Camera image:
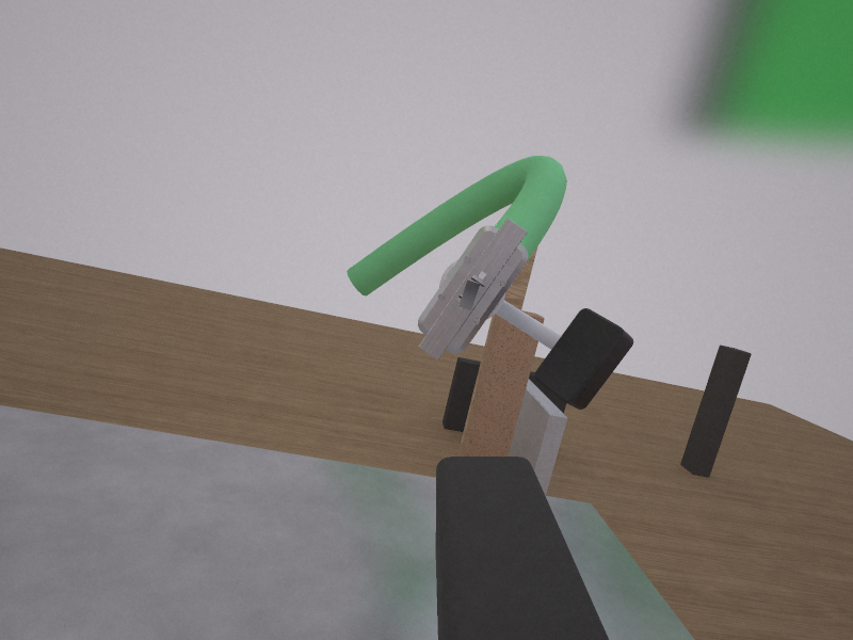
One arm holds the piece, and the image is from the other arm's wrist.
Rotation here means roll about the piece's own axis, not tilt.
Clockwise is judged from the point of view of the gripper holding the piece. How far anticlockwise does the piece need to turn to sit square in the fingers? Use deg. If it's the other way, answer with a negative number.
16.2
